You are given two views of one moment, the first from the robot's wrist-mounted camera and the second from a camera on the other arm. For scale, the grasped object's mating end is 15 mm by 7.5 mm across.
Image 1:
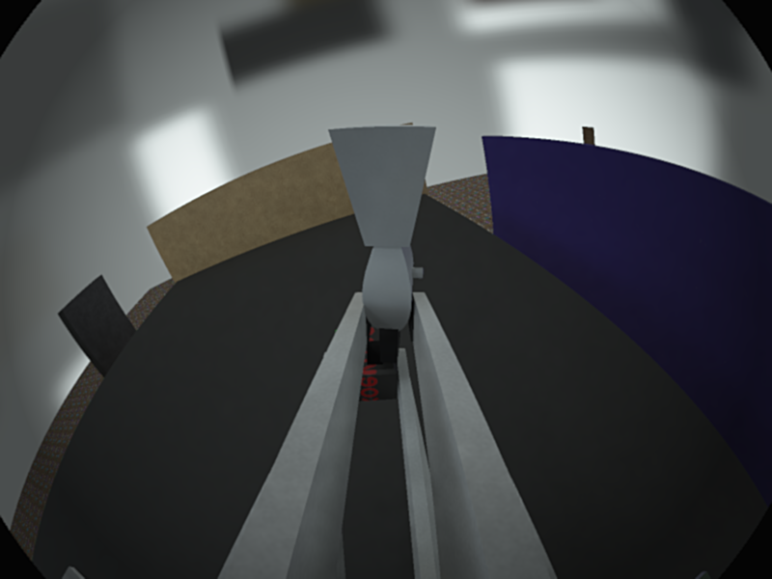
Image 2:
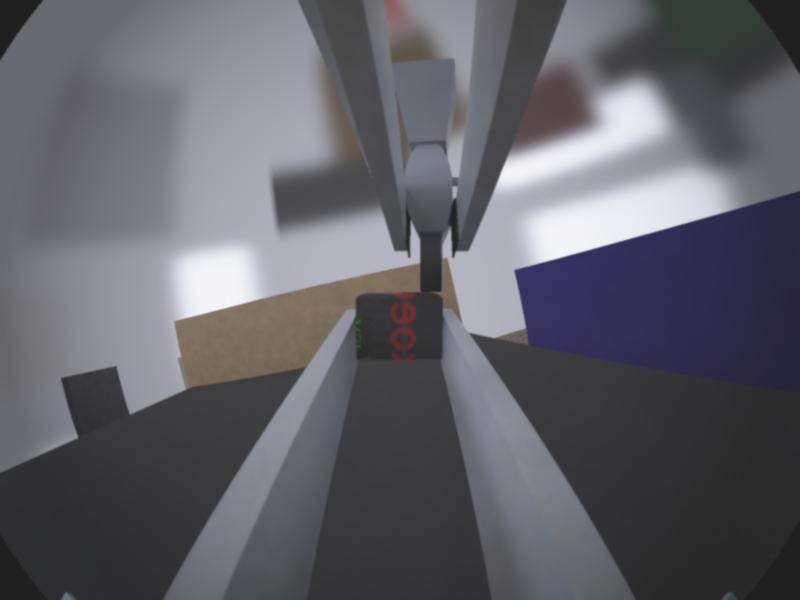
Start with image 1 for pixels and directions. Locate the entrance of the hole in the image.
(374, 352)

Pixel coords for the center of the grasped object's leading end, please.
(390, 351)

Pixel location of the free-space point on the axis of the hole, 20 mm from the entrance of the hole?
(372, 319)

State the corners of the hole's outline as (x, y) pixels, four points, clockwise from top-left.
(366, 341), (382, 340), (384, 364), (366, 365)

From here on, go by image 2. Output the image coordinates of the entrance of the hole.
(412, 293)

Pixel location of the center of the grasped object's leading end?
(432, 291)

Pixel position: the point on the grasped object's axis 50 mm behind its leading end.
(429, 164)

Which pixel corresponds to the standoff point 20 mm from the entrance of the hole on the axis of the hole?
(412, 239)

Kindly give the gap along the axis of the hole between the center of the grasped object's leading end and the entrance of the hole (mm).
0.5 mm

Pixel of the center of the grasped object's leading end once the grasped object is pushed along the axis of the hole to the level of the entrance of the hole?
(432, 292)

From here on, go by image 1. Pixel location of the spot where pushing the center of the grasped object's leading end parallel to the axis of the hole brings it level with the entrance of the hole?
(390, 351)

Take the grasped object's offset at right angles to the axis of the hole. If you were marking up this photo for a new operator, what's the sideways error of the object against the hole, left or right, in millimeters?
Right, 7.2 mm

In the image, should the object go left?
Yes

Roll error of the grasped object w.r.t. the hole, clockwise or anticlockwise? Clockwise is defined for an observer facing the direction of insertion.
Clockwise

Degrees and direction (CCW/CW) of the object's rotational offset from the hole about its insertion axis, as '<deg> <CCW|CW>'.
11 CW

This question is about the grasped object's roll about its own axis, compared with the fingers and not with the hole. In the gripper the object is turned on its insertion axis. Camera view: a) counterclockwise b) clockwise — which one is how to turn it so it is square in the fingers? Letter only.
a

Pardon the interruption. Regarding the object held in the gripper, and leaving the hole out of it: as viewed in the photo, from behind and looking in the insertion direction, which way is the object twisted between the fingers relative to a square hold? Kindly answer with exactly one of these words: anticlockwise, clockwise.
clockwise

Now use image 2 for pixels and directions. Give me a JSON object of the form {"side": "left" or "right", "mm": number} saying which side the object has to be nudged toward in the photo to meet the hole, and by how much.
{"side": "left", "mm": 7.2}

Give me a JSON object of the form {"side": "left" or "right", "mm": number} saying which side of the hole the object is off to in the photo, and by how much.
{"side": "right", "mm": 7.2}
